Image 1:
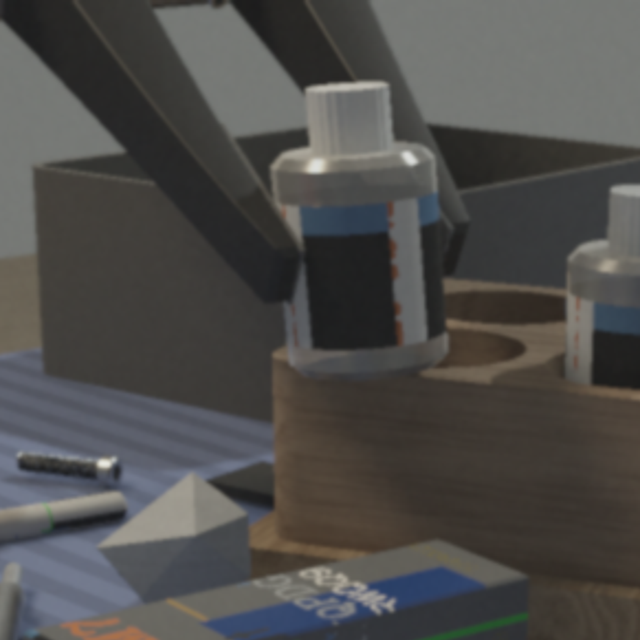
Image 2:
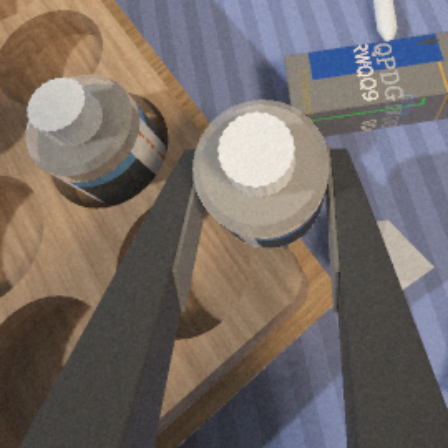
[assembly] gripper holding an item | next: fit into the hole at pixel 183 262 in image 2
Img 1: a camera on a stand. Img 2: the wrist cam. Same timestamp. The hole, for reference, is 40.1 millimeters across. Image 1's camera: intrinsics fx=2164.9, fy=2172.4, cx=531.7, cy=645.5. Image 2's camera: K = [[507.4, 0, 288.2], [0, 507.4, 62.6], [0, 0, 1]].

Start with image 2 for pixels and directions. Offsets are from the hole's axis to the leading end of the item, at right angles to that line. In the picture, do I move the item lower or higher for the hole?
Move it lower in the picture.

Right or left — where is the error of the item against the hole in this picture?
Right

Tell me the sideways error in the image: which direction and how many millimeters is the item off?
Right, 25.8 mm

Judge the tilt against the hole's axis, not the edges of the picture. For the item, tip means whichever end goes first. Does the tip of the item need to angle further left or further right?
Further right

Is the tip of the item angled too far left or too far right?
Too far left

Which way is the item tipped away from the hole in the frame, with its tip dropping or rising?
rising
